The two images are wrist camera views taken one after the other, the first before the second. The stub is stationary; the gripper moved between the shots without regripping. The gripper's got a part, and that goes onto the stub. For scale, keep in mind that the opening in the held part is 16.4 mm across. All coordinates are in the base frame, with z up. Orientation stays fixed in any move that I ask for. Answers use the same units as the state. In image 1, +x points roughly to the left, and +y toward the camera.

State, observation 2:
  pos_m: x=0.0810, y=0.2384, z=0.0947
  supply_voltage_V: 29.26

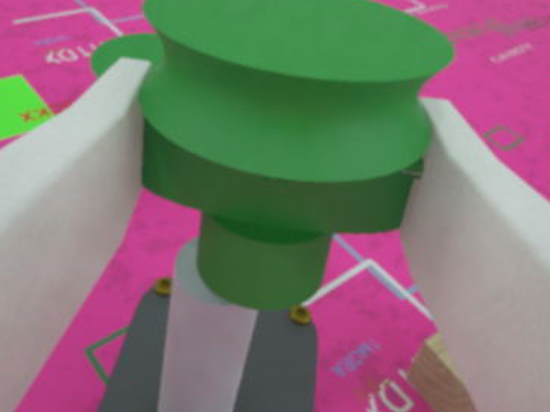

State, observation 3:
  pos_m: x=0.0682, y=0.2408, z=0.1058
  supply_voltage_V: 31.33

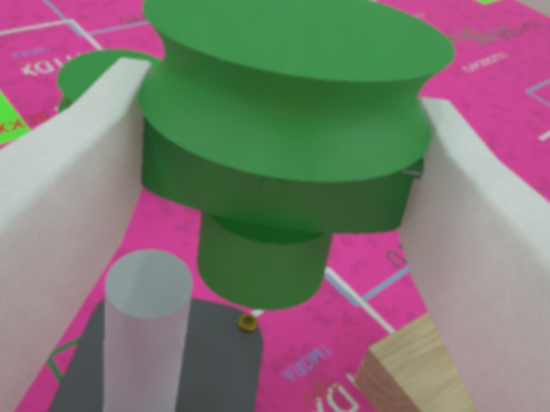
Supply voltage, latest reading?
31.33 V
